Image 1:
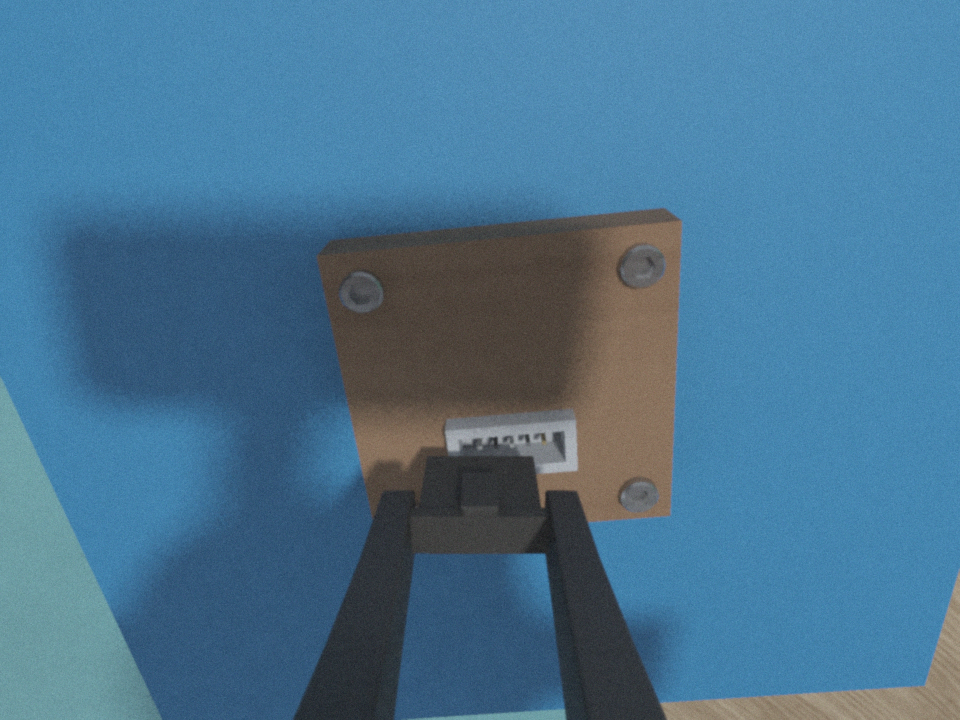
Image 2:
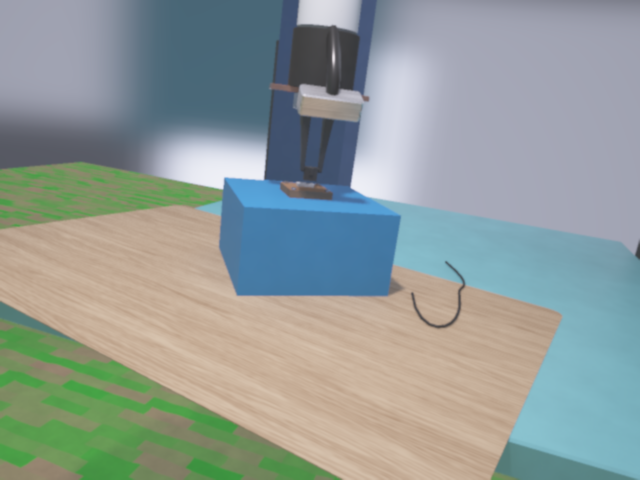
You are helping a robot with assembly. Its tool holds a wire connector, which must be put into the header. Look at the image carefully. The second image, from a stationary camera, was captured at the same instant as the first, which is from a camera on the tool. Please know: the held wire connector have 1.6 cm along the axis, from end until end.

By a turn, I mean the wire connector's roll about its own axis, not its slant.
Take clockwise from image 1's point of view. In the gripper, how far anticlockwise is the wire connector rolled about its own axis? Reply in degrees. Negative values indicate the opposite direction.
0
